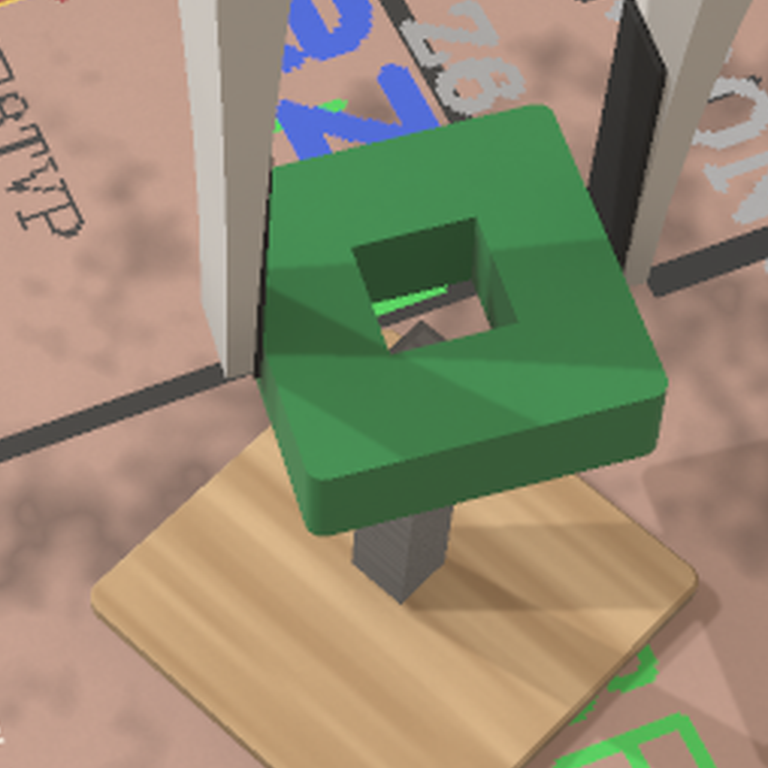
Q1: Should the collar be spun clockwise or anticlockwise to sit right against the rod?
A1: anticlockwise

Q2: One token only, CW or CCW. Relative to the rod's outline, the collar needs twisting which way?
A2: CCW

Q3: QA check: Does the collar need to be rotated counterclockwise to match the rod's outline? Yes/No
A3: Yes

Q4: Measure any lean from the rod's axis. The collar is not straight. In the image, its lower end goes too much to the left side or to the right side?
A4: right
